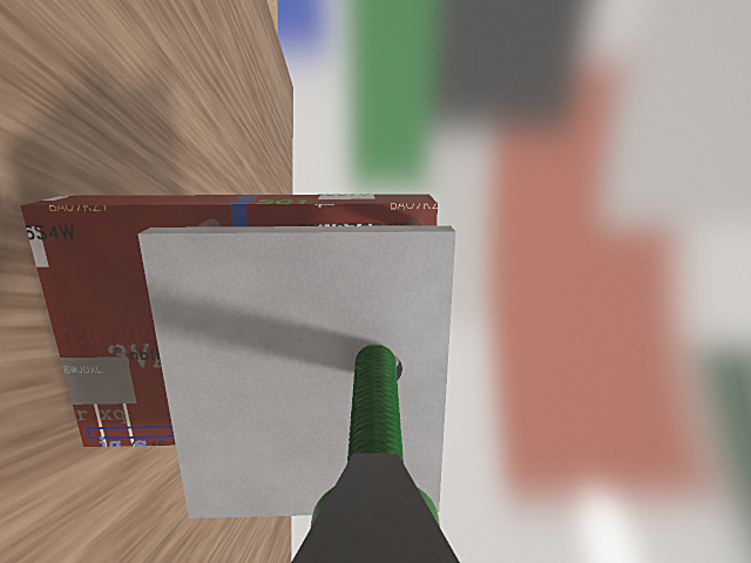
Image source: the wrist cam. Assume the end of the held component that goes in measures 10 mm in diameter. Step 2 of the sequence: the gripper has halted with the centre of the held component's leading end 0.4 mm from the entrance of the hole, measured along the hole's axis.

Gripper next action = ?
Swing the held component's tail end 3° to the near side, pivoting on its tip. Move the held component 1.3 mm right and 2.7 mm to the far side. Then guide it straight in.
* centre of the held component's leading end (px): [375, 360]
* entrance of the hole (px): [381, 369]
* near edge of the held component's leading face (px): [374, 343]
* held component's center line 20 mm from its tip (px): [375, 414]
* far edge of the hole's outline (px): [382, 387]
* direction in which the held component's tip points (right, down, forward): [0.00, -0.38, 0.93]
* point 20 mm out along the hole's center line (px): [385, 420]
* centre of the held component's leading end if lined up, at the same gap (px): [381, 370]
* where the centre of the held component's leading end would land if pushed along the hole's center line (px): [375, 360]
